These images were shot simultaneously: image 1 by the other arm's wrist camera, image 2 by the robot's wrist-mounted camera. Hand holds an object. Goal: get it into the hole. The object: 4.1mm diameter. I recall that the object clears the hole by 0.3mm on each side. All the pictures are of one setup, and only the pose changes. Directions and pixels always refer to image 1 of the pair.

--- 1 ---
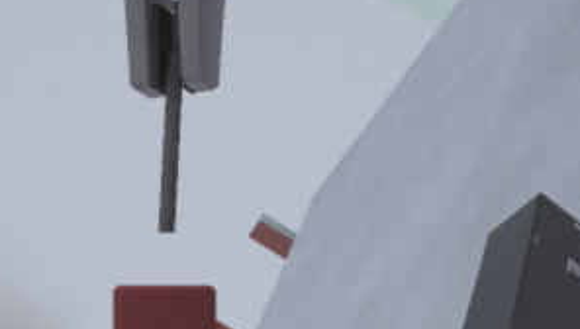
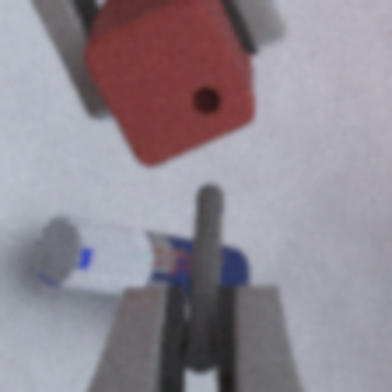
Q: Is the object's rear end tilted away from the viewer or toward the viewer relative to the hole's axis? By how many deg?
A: away, 3°

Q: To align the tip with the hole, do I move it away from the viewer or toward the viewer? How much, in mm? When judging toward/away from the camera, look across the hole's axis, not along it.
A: toward, 10 mm

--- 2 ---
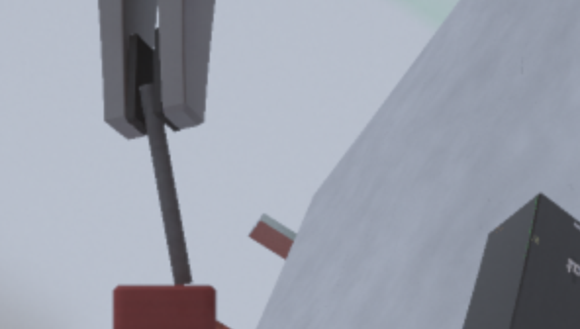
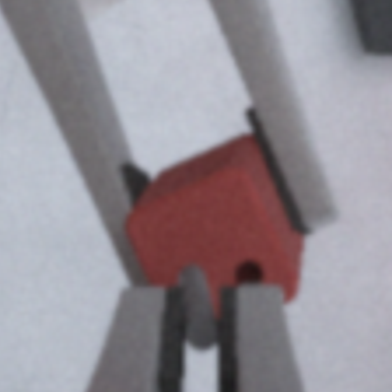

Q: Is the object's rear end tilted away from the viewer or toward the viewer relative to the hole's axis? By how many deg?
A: toward, 2°

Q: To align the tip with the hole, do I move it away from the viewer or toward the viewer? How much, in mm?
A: away, 4 mm

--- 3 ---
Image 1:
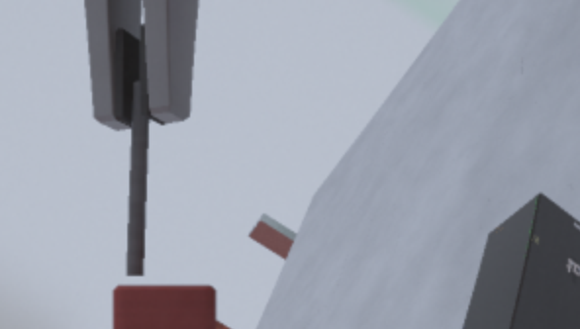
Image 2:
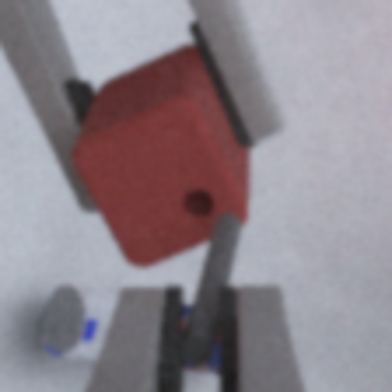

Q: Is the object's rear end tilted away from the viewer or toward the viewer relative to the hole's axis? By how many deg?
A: toward, 4°

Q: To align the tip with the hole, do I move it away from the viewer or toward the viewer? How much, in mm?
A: toward, 4 mm

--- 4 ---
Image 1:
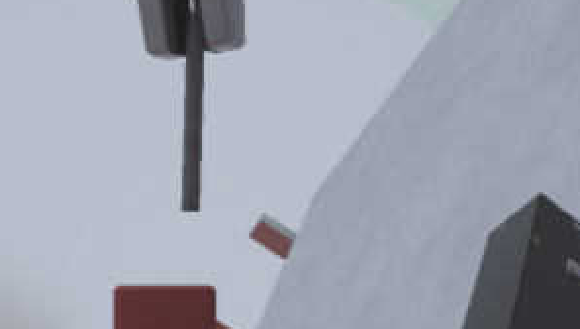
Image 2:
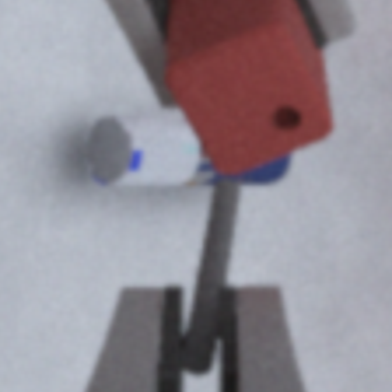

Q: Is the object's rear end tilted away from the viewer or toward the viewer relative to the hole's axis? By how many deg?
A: toward, 8°

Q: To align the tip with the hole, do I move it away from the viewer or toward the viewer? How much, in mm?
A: away, 2 mm

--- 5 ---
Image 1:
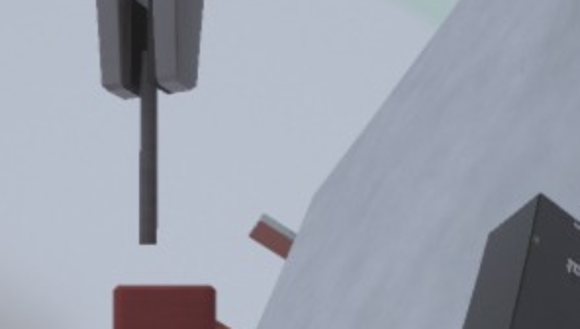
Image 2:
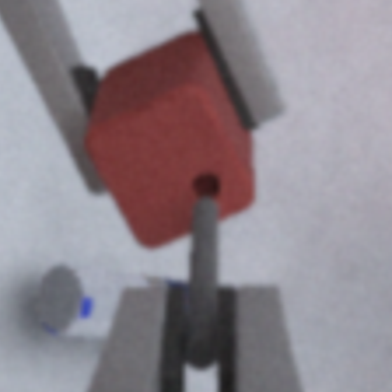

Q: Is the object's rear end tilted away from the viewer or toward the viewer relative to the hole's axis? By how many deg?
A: 0°

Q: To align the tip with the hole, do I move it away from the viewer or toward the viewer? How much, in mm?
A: 0 mm
